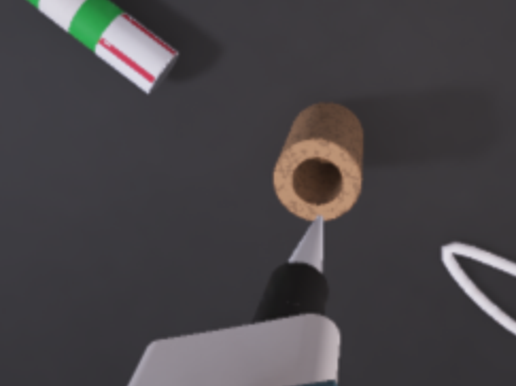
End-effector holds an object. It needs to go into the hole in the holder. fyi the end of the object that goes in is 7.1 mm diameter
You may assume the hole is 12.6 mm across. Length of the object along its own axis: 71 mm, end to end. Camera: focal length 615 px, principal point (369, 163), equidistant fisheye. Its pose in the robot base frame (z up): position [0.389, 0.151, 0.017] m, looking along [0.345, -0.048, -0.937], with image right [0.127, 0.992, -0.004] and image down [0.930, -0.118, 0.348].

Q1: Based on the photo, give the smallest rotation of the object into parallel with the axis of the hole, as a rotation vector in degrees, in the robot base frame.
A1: [-1, 5, 0]
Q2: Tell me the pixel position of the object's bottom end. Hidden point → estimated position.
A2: (319, 218)
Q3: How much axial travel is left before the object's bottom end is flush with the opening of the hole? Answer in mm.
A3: 24.7 mm
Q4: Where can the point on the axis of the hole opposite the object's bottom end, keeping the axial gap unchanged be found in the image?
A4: (307, 226)
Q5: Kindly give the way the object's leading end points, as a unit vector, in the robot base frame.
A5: [0.08, 0.02, -1.00]
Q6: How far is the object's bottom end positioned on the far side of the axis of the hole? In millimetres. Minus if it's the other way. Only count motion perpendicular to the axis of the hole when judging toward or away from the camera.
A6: -2.4
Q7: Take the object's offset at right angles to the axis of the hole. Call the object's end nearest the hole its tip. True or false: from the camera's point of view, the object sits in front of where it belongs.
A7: True
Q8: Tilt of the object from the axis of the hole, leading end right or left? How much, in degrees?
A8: Right, 3°
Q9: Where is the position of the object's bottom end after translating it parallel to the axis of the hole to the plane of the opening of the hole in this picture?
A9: (327, 174)
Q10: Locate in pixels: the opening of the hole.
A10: (317, 181)
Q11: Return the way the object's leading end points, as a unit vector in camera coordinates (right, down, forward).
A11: [0.03, -0.27, 0.96]
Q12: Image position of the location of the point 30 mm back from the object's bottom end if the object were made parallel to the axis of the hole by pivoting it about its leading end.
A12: (305, 298)
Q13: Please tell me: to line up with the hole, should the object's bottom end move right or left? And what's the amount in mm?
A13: Left, 2.2 mm
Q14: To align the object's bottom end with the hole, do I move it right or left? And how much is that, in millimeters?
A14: Left, 2.2 mm
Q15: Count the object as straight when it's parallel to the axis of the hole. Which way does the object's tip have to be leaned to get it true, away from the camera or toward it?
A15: Toward
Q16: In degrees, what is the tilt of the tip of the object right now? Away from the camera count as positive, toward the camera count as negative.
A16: +4°
